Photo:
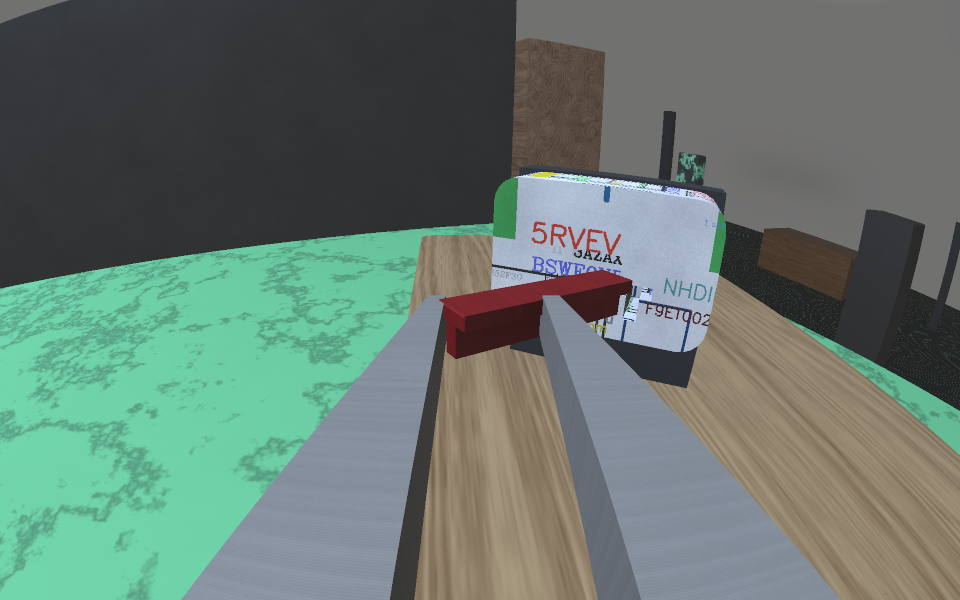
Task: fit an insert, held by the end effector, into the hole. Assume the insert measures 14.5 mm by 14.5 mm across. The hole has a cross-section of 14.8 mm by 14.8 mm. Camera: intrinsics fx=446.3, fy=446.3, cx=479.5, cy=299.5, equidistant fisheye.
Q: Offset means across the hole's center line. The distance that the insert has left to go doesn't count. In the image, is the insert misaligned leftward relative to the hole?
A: Yes
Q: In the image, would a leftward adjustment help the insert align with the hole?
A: No
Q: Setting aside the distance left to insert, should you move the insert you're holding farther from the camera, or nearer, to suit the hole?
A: Farther
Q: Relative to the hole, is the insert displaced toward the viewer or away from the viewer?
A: Toward the viewer
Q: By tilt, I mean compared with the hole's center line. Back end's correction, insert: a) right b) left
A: a
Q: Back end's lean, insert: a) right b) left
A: b
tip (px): (615, 293)
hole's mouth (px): (631, 303)
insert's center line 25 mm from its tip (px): (566, 305)
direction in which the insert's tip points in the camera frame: [0.84, -0.16, 0.52]
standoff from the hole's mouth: 12 mm
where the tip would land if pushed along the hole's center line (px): (620, 283)
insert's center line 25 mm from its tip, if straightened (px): (602, 318)
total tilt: 32 deg
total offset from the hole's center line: 9 mm
